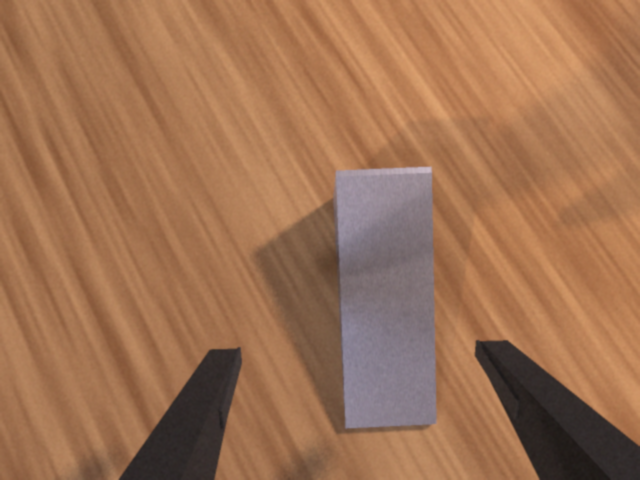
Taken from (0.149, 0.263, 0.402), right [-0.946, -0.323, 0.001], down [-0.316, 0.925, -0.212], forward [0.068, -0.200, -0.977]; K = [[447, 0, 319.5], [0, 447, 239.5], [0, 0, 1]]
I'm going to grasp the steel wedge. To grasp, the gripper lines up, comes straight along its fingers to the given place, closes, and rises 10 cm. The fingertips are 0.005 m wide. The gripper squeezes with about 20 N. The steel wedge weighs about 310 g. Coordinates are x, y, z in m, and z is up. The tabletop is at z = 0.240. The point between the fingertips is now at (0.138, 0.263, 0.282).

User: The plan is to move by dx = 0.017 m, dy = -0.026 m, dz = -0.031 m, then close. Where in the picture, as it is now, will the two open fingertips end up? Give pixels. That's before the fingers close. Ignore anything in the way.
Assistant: (238, 261) and (416, 255)

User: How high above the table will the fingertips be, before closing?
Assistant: 0.011 m

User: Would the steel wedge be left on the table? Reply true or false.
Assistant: true
